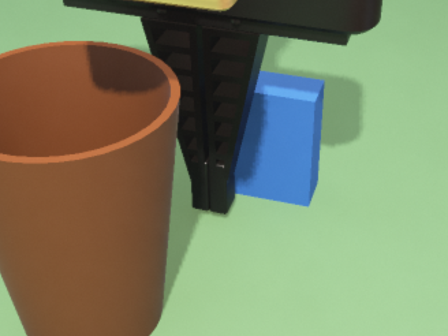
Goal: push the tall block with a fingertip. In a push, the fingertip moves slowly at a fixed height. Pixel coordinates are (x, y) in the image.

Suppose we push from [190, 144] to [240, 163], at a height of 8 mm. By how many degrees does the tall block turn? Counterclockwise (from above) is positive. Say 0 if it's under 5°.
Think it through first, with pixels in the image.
In the image, it goes mostly right.
The center of mass is at [270, 137]. Projected to the push's height, it's at [269, 174].
The push's line passes through the center of mass.
Pushing right, through the center of mass, slides it with almost no turn.
Answer: 0
